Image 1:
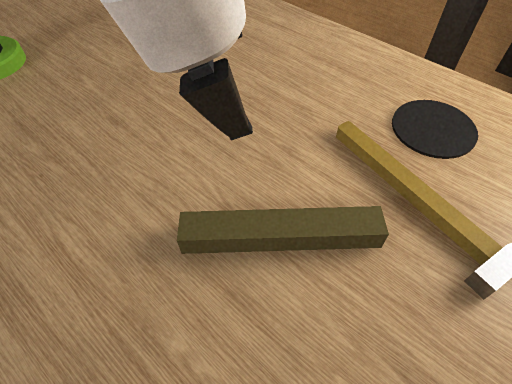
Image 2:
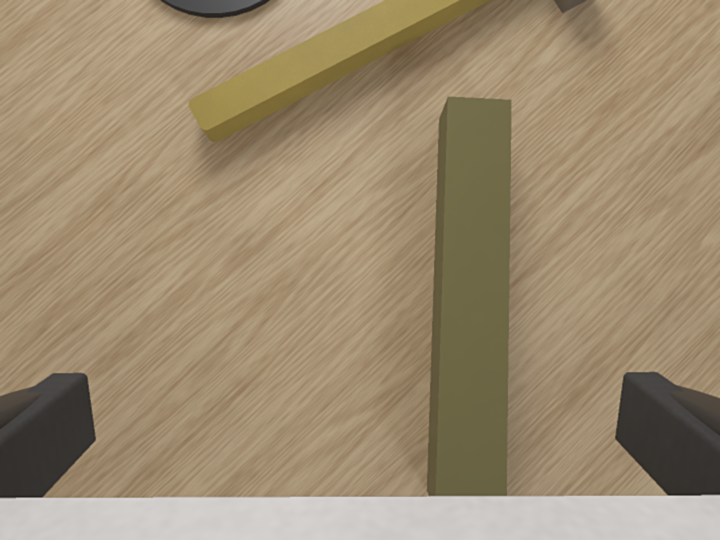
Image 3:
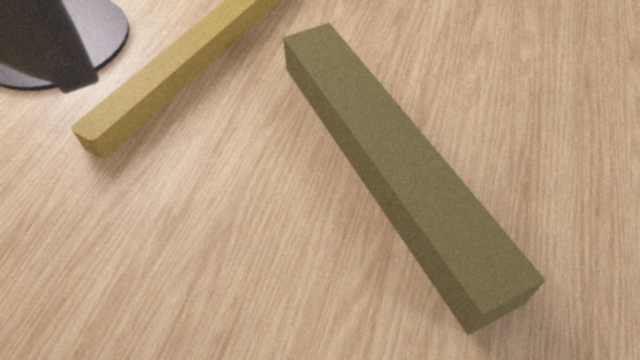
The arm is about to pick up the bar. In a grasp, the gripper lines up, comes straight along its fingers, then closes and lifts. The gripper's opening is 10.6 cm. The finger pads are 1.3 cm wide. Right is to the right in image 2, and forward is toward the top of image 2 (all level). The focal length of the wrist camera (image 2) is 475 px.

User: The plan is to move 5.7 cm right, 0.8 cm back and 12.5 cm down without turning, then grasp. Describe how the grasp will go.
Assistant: It's held firmly, and lifts cleanly.

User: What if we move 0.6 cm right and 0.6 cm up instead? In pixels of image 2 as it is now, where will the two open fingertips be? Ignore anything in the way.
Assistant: [105, 412] and [663, 411]

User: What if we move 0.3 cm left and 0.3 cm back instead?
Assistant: [76, 423] and [603, 422]

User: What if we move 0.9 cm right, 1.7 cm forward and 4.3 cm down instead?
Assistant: [207, 324] and [564, 324]

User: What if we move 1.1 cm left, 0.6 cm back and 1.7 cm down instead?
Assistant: [82, 421] and [531, 420]

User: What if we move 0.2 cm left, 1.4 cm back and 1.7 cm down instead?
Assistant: [121, 457] and [575, 455]

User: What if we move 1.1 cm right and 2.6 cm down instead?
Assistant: [194, 390] and [605, 390]

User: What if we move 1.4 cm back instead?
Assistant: [88, 481] and [622, 479]
